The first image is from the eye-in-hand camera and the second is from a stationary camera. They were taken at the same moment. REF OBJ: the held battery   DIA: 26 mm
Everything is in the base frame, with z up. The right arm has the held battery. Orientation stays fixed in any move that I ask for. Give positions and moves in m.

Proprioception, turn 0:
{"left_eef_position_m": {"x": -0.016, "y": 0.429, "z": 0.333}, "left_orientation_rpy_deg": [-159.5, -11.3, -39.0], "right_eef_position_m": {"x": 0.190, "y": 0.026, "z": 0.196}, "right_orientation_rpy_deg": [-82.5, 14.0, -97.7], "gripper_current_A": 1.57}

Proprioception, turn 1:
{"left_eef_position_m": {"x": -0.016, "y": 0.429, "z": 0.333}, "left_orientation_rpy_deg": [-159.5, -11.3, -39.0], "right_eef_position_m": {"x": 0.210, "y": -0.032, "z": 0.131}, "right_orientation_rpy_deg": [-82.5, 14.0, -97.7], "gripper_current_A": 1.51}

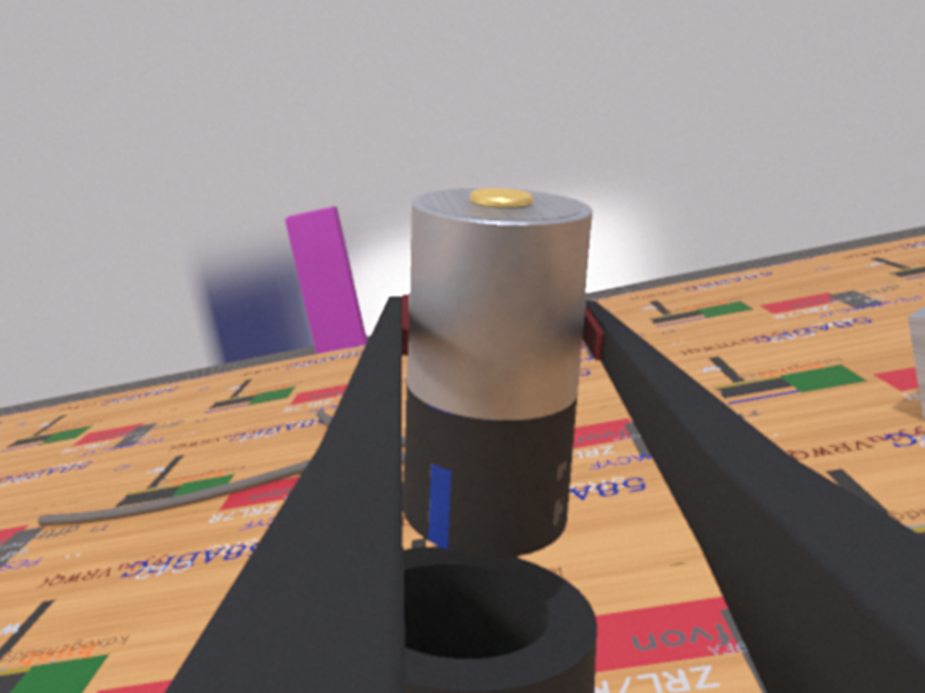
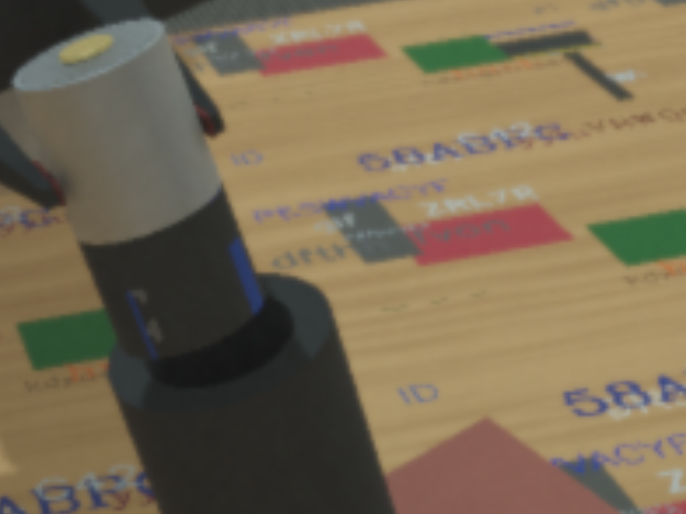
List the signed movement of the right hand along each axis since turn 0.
{"x": 0.020, "y": -0.058, "z": -0.065}

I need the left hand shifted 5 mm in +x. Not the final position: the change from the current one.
{"x": 0.005, "y": 0.000, "z": 0.000}
